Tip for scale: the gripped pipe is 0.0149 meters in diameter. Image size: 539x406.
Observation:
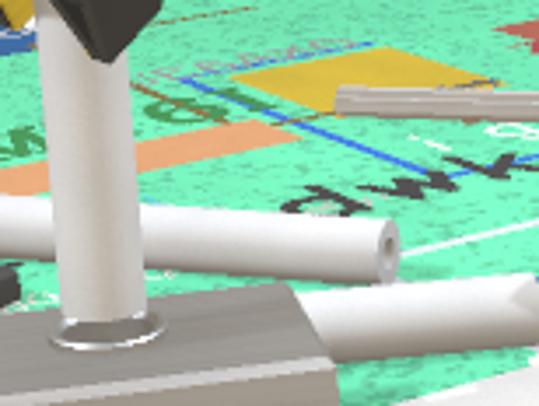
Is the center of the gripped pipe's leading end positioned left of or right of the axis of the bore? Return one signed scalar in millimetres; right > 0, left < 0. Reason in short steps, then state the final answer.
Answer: Tip at (104, 307), bore at (107, 325)
Gap along the axis ≈ 4.7 mm
Pushed straight in, it lands at (106, 333)
Its miss has a component of 1.7 px left
Scale that way ≈ 5.74 px/mm
Offset = 1.7 / 5.74 = 0.3 mm
Answer: -0.3
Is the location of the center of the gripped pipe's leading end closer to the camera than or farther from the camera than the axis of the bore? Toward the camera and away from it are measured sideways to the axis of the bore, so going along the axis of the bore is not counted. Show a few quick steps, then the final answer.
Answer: Tip at (104, 307), bore at (107, 325)
Gap along the axis ≈ 4.7 mm
Pushed straight in, it lands at (106, 333)
Its miss has a component of 7.8 px closer to the camera
Scale that way ≈ 1.88 px/mm
Offset = 7.8 / 1.88 = 4.1 mm
Answer: Closer
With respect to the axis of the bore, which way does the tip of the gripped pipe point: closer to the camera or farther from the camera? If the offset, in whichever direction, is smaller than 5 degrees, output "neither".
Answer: neither
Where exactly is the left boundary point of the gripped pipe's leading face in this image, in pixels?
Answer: (61, 311)
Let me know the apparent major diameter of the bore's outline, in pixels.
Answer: 93
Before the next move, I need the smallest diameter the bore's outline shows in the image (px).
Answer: 30
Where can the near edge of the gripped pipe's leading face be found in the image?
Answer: (105, 321)
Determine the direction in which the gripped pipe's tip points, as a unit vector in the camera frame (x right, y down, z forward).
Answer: [0.04, 0.96, 0.27]
